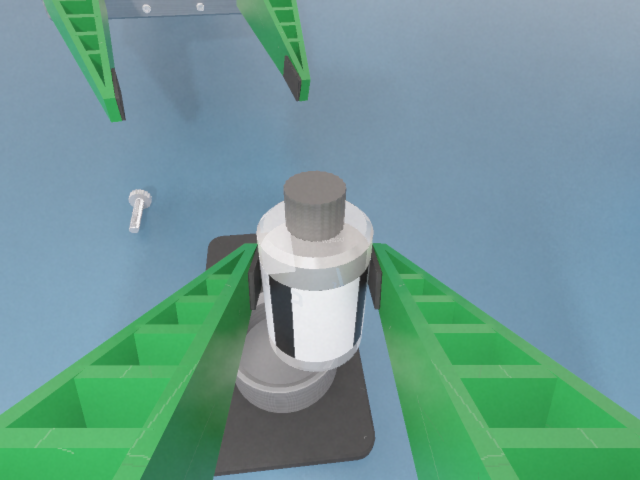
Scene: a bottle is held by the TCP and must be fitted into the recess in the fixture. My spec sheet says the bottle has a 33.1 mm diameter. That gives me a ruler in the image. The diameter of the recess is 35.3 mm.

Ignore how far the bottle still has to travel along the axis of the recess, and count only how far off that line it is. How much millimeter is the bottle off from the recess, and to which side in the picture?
12 mm to the right
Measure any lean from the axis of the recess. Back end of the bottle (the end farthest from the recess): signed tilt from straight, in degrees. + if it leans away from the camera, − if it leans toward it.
8°
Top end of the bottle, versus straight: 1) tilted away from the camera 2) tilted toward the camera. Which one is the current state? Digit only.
1
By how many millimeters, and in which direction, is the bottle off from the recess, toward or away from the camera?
3 mm toward the camera
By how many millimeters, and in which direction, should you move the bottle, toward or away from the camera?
3 mm away from the camera
